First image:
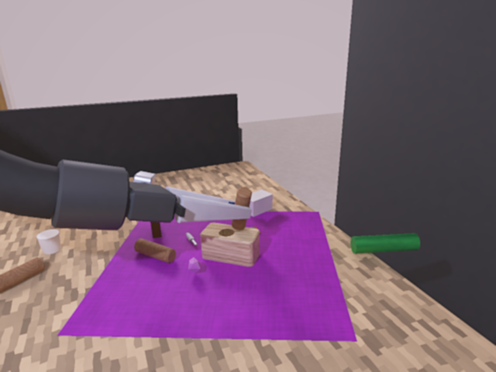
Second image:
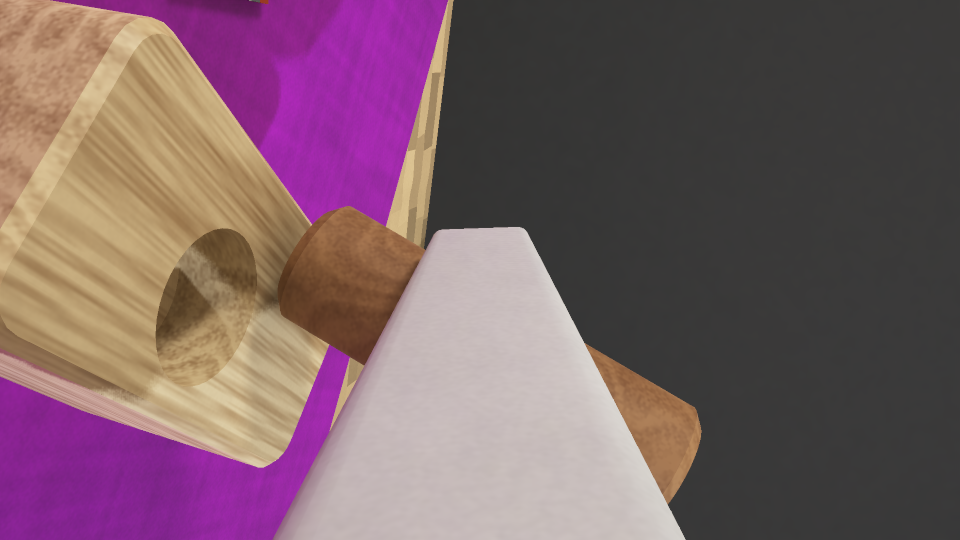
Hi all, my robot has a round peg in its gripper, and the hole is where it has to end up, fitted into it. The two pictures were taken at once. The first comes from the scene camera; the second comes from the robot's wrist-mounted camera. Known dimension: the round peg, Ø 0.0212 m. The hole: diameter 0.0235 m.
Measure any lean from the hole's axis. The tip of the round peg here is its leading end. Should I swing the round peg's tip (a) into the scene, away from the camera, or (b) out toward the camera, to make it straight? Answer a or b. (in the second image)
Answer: a
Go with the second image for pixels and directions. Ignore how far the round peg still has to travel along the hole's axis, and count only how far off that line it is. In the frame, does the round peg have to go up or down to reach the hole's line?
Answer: It has to go down in the frame.
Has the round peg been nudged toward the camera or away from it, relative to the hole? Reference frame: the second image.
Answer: Away from it
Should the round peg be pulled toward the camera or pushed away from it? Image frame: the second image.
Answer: pulled
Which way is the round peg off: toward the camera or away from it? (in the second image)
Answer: Away from the camera, 16.8 mm.
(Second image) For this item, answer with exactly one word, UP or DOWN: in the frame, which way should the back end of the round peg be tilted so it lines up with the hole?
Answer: UP
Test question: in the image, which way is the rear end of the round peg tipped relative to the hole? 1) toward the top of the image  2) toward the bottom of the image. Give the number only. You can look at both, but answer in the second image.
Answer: 2
